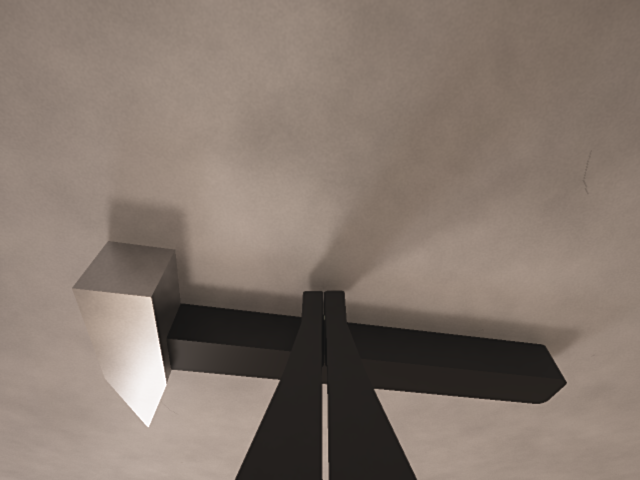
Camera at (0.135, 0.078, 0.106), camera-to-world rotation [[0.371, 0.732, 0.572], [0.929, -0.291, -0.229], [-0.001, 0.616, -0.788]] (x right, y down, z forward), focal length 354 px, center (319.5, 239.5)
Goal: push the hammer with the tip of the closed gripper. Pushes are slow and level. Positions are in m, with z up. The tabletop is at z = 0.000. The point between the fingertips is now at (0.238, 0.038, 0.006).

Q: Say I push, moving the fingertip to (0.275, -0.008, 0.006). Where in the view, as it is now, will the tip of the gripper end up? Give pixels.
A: (265, 369)

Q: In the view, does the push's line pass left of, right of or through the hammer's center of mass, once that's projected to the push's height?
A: Right of it

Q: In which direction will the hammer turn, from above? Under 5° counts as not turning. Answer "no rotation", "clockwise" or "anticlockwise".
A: clockwise

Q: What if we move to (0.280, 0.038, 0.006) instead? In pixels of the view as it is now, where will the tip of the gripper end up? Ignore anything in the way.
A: (356, 355)
